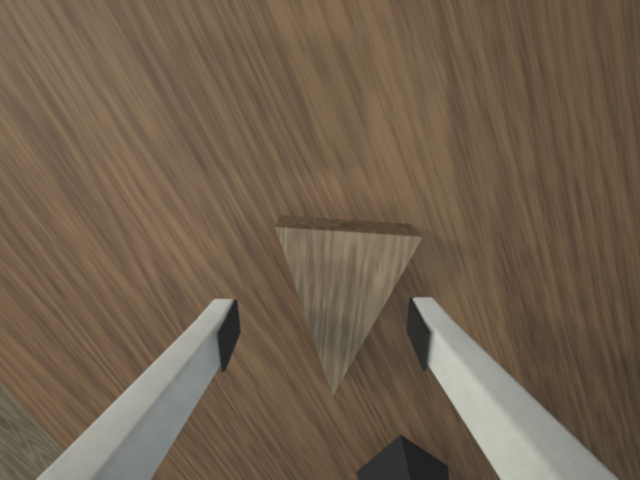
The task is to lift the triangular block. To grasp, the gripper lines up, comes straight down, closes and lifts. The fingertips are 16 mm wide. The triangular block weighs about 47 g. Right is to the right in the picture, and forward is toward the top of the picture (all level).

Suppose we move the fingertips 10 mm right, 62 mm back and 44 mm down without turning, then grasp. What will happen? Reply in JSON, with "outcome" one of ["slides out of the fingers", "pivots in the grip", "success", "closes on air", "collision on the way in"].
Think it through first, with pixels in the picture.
Open fingertips: [279, 364] and [397, 364]
Their height above the table: 3 mm
Way in: clear.
The fingers overlap it by 19 mm from their tips.
Width at the pads: 9 mm
Once gripped, the pads press on it about 20° from head-on.
Weight: about 47 g
Center of mass: [341, 283], 58 mm horizontally from the middle of where it's gripped
The pads can hold that.
Answer: {"outcome": "success"}

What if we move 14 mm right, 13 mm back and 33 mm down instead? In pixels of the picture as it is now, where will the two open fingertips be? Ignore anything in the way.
[281, 303] and [416, 302]

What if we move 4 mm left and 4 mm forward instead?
[228, 307] and [397, 306]

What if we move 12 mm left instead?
[211, 315] and [379, 314]

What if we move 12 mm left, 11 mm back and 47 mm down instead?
[239, 289] and [365, 288]

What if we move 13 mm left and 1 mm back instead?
[209, 317] and [376, 316]
